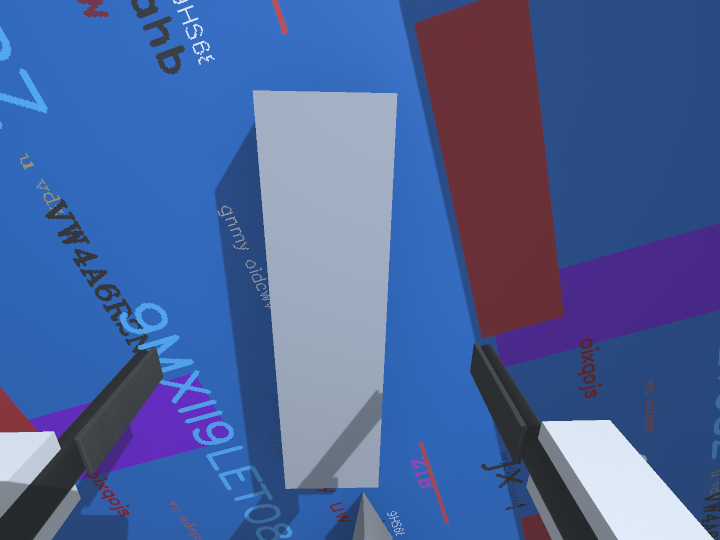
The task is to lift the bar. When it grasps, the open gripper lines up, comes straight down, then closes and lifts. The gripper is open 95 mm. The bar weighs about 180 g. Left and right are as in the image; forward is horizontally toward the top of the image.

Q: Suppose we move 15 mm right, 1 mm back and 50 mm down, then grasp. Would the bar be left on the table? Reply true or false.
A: false

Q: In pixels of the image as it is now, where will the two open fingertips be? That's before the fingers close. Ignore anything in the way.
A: (250, 292) and (469, 290)

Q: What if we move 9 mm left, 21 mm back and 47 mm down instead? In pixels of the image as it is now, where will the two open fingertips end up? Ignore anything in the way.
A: (200, 338) and (414, 335)

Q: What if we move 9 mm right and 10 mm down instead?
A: (202, 343) and (488, 339)

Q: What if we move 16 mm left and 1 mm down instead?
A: (107, 362) and (419, 357)
